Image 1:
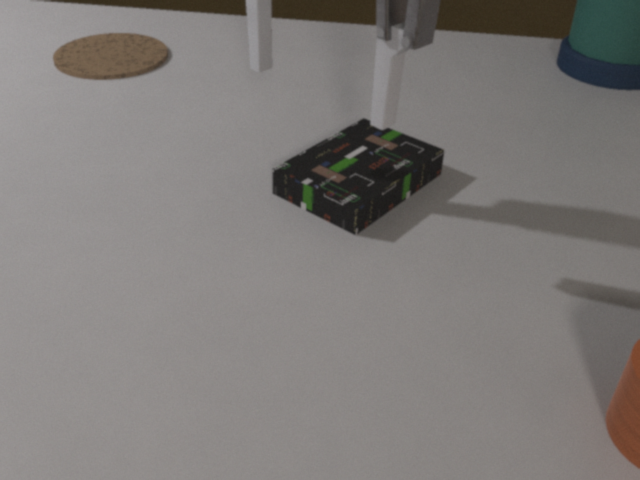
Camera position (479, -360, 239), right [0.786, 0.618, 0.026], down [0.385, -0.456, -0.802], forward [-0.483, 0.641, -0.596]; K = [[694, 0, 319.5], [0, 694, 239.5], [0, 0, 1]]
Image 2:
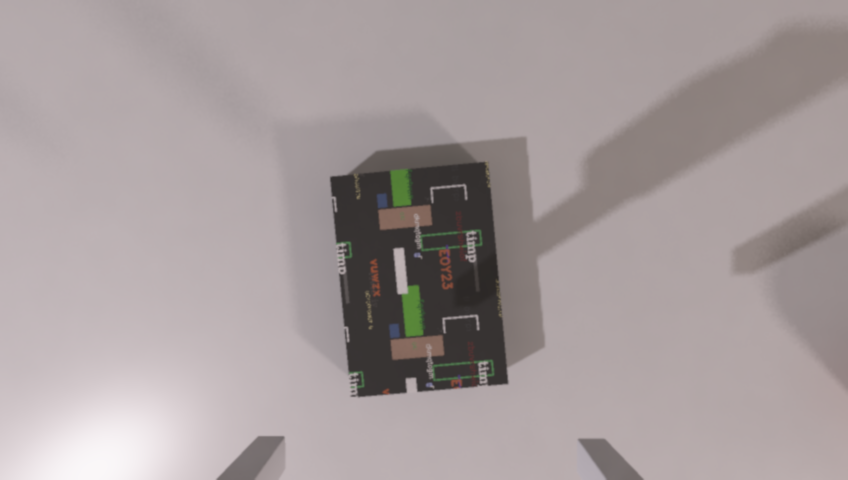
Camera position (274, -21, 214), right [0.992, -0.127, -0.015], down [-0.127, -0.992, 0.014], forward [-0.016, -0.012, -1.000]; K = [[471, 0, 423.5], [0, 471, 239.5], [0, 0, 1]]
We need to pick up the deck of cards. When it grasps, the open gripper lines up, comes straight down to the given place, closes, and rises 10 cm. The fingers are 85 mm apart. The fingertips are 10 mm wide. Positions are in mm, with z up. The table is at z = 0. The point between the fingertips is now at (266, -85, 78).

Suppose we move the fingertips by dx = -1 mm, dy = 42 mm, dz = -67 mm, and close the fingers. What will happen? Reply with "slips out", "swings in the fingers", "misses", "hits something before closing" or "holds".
holds
